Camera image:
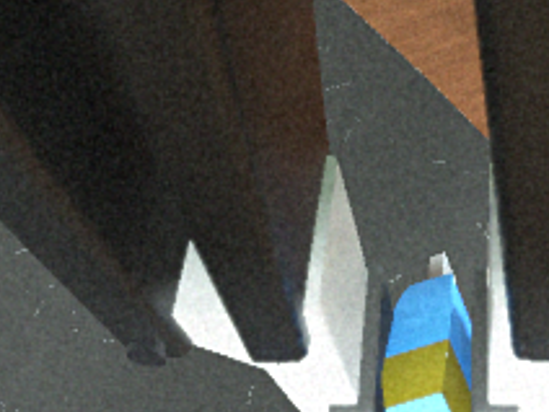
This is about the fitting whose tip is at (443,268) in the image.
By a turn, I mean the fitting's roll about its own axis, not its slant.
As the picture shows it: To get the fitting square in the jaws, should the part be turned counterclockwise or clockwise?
Clockwise
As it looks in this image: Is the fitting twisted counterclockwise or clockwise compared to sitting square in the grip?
Counterclockwise
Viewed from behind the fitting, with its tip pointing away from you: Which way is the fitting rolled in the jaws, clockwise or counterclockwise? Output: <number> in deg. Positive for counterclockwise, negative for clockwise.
+19.0
